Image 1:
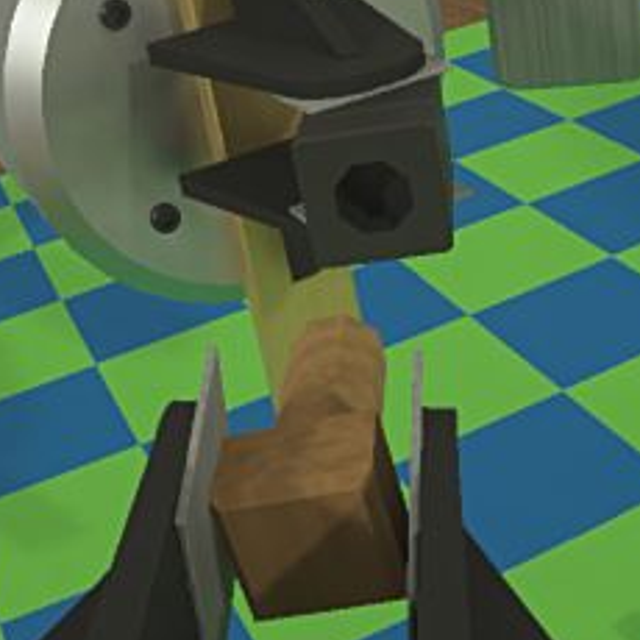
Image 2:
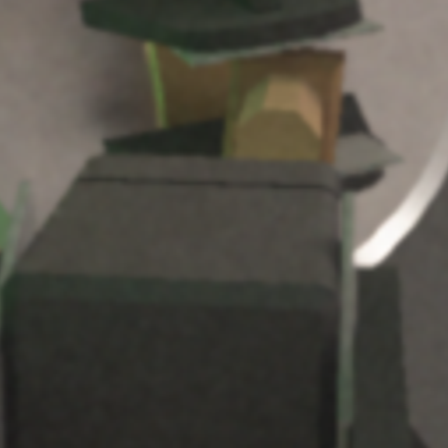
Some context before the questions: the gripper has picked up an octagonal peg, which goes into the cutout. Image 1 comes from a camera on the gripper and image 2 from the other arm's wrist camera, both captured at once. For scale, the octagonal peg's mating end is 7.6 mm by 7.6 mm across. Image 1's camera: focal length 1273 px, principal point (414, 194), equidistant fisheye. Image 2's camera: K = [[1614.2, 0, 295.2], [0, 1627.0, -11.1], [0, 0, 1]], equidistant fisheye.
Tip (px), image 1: (339, 355)
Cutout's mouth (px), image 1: (373, 197)
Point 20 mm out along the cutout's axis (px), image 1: (363, 273)
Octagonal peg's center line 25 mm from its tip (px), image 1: (312, 535)
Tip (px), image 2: (276, 150)
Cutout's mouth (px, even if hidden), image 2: (209, 280)
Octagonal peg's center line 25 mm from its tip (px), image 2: (285, 100)
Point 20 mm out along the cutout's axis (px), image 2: (229, 206)
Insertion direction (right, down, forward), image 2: [-0.02, 0.11, -0.99]
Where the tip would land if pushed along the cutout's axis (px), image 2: (254, 286)
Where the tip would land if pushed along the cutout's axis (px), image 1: (366, 175)
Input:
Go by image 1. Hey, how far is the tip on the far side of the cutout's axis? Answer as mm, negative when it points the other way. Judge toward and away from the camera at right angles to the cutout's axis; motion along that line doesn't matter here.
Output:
-2.7
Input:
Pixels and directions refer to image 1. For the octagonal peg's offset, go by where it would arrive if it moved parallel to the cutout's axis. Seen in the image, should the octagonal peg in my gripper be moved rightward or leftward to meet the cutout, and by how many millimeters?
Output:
Rightward, 1.1 mm
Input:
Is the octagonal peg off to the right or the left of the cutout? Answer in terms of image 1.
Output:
It's off to the left.
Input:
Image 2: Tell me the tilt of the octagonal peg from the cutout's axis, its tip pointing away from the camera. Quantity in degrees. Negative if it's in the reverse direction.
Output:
0
